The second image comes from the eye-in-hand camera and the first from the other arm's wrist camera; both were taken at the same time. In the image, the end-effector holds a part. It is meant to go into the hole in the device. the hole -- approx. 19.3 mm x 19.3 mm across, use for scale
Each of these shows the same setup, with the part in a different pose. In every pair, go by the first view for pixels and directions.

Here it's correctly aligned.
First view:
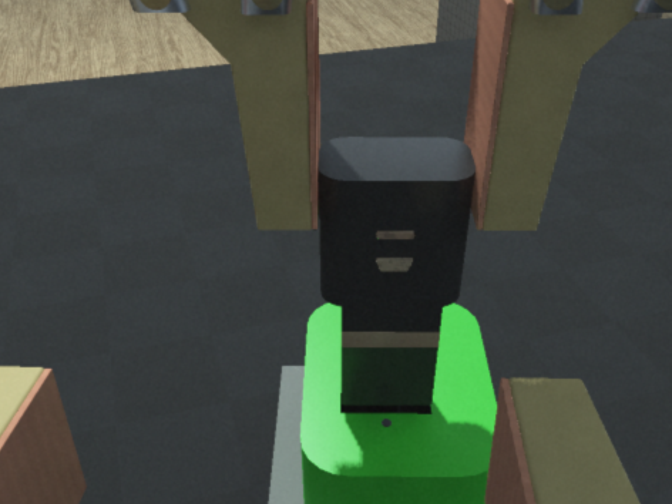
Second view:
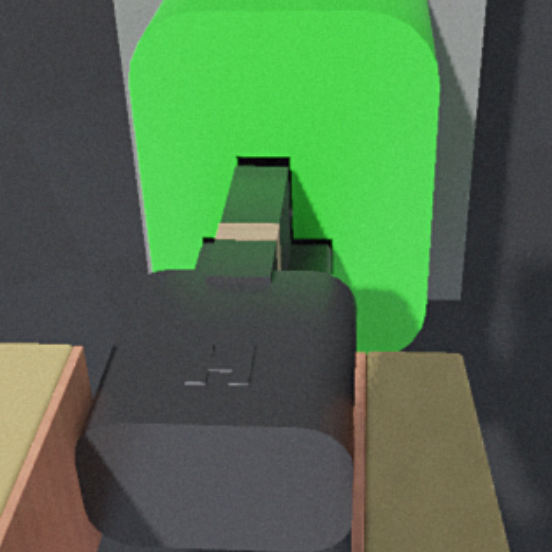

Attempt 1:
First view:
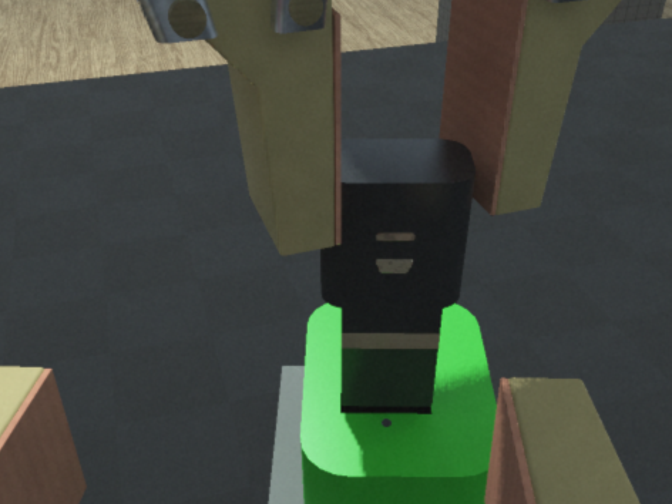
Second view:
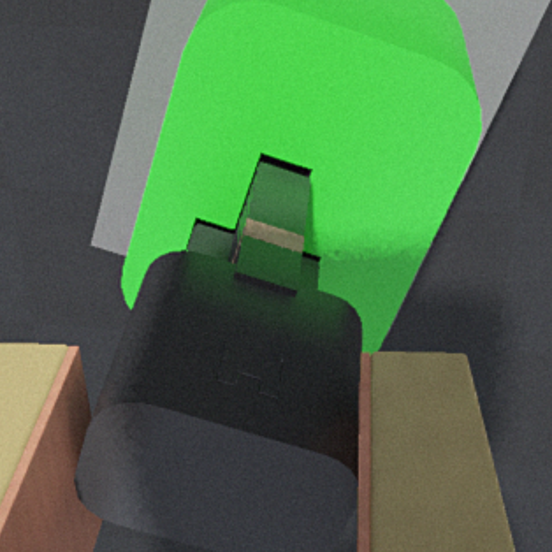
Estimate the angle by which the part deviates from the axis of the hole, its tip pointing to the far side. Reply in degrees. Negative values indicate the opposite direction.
0
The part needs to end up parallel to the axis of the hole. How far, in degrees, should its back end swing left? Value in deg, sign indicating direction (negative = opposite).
0
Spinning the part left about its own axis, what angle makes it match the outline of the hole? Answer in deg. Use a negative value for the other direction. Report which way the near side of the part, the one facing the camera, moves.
0
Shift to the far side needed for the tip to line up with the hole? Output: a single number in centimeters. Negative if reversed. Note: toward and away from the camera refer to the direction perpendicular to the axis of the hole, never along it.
0.0
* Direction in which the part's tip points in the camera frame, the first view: [0.00, 0.78, 0.62]

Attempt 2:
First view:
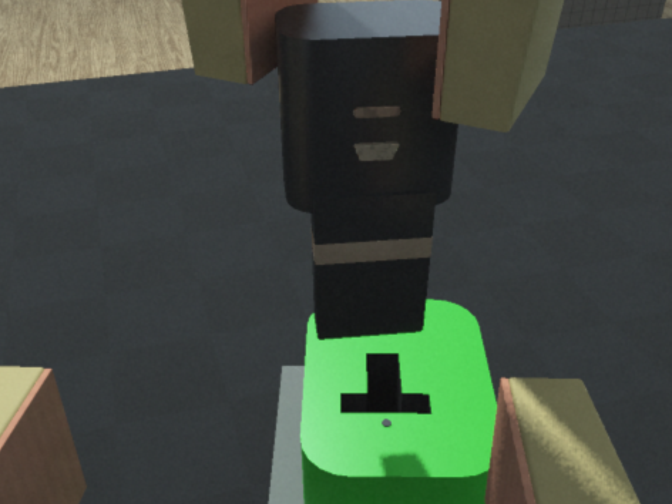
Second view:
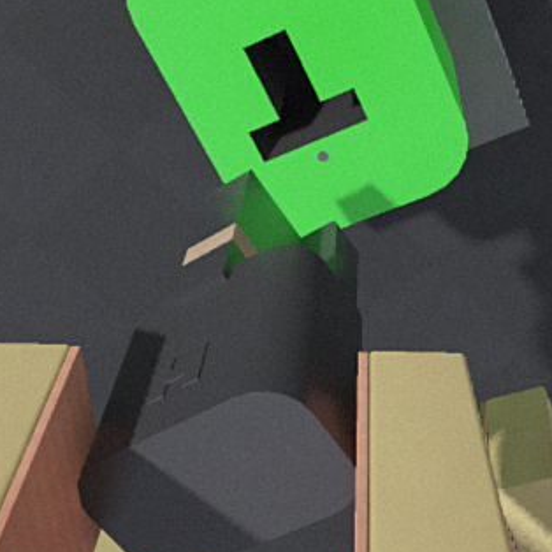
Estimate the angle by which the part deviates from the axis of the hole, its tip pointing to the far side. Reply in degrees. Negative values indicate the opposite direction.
0
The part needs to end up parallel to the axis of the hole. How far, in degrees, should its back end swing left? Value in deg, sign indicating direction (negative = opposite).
0
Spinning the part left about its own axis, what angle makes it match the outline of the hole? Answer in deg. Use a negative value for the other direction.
7
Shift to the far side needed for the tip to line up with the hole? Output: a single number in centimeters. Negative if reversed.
0.9
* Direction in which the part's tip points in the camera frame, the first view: [0.00, 0.78, 0.62]
